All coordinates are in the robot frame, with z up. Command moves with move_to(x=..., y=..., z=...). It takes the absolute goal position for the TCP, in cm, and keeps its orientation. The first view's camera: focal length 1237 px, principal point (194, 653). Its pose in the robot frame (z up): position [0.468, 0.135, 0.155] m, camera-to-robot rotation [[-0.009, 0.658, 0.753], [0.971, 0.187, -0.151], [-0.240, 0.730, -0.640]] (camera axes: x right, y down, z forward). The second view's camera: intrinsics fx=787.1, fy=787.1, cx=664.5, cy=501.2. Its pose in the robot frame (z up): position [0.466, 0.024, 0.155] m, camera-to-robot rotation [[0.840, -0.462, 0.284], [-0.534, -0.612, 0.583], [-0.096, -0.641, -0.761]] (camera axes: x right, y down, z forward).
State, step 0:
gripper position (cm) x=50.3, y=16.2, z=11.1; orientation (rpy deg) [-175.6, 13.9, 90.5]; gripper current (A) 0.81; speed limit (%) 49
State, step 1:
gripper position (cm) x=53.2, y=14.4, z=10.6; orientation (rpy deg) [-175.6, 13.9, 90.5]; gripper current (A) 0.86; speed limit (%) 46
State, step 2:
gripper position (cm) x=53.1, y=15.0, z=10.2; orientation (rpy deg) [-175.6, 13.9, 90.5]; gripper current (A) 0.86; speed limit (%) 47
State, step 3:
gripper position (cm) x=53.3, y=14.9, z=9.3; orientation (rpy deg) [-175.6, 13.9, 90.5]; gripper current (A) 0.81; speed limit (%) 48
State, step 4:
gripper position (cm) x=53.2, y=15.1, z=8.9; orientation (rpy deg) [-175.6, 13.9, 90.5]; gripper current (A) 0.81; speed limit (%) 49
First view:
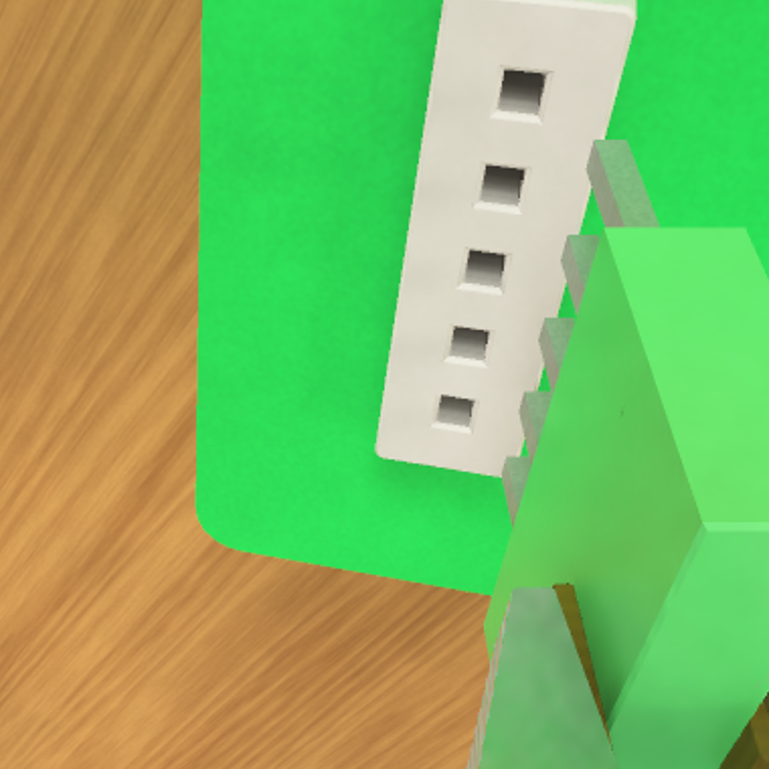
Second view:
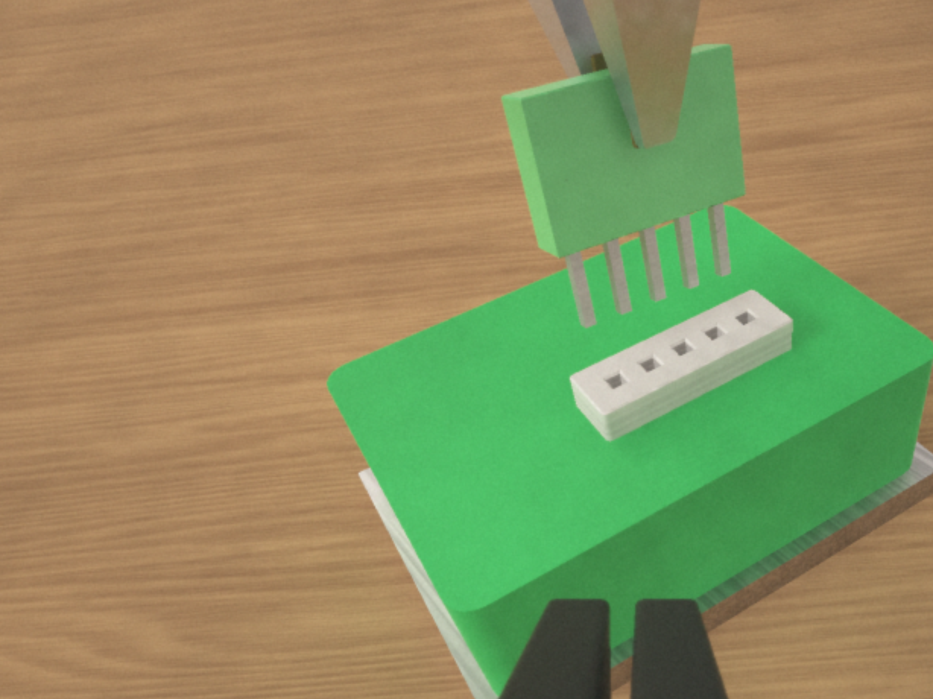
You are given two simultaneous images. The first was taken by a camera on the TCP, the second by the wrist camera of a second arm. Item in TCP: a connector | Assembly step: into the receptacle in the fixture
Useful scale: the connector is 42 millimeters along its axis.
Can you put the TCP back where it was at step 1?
move_to(x=53.2, y=14.4, z=10.6)
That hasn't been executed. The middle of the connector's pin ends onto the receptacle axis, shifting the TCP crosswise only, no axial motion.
move_to(x=53.3, y=14.4, z=8.9)
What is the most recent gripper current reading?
0.81 A
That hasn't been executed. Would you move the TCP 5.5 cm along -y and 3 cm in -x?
move_to(x=50.2, y=9.6, z=8.9)
